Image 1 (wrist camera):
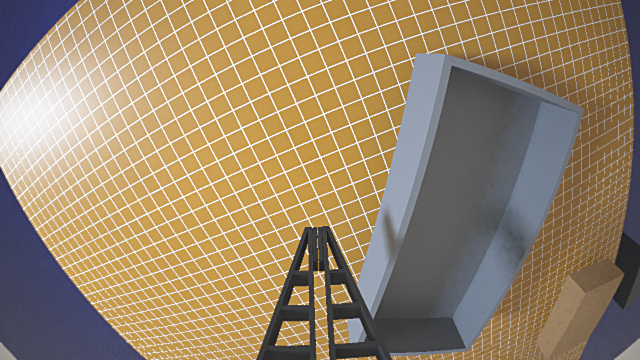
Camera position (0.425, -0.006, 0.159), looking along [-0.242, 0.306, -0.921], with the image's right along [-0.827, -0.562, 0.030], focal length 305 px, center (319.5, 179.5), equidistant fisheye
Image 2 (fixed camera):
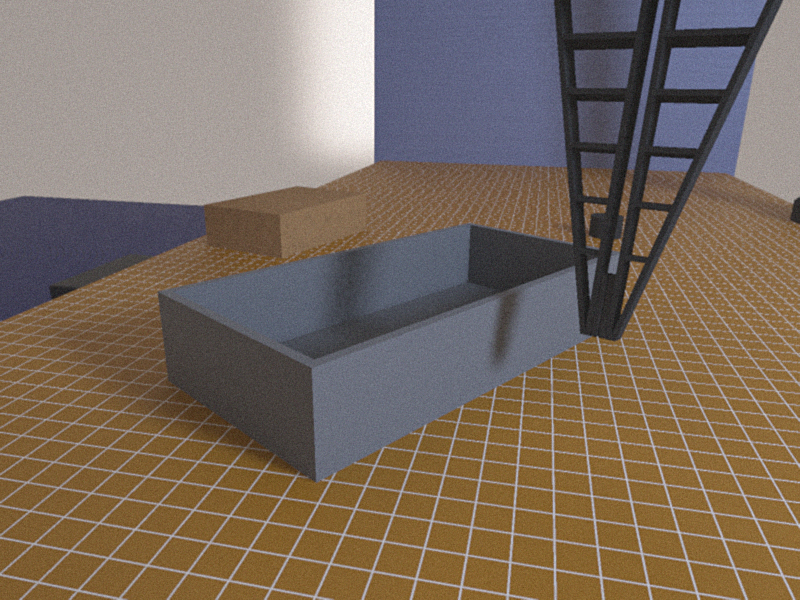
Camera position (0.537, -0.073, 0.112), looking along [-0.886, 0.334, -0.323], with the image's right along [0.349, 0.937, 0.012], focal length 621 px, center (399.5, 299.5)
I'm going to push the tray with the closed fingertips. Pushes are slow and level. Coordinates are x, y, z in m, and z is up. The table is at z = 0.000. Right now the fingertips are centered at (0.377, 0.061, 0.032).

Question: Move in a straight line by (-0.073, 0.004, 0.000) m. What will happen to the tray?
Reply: It slides, and turns counterclockwise by about 20° (seen from above).

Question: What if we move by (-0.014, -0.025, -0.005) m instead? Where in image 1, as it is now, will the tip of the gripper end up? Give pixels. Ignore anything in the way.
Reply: (368, 204)

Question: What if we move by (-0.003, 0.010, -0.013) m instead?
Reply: (310, 234)

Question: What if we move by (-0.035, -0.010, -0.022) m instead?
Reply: (375, 226)
